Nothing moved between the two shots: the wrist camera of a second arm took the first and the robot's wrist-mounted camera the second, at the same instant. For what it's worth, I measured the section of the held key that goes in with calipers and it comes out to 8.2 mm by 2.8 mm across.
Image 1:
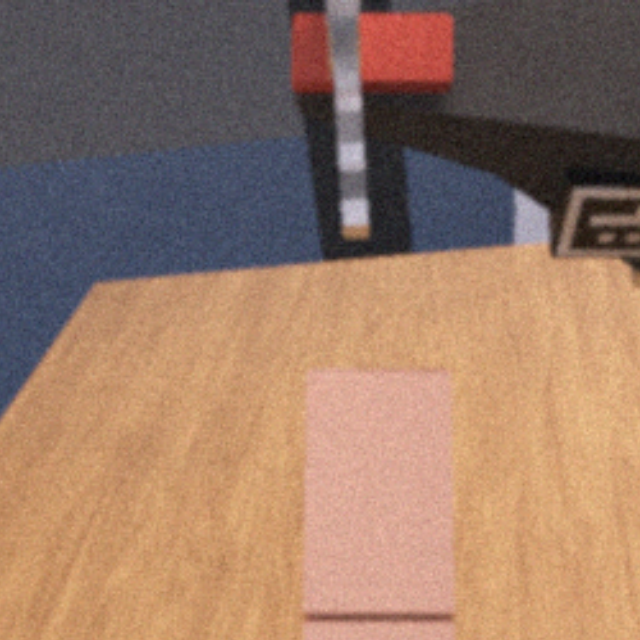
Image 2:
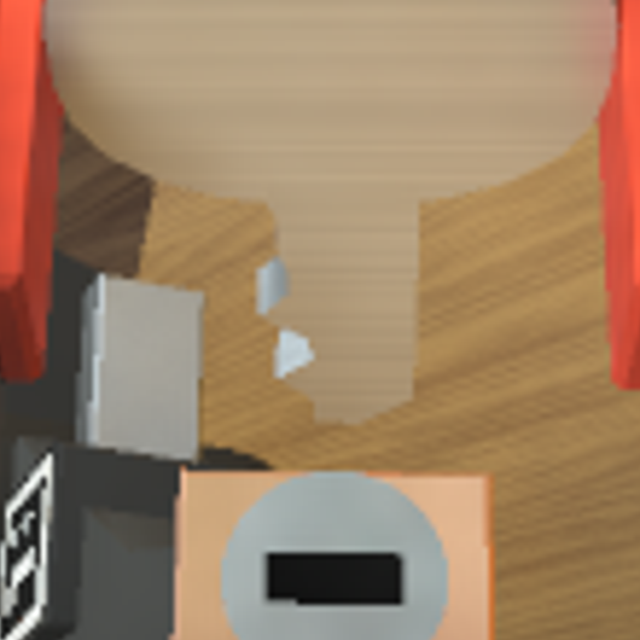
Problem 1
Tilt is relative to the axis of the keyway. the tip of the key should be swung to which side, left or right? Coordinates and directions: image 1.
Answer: left

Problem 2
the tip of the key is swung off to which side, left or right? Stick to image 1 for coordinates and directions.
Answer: right

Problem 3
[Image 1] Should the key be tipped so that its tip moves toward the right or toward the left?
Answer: Its tip should move toward the left.

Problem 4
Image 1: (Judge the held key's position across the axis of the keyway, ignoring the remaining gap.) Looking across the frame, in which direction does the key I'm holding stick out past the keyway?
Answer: To the left.
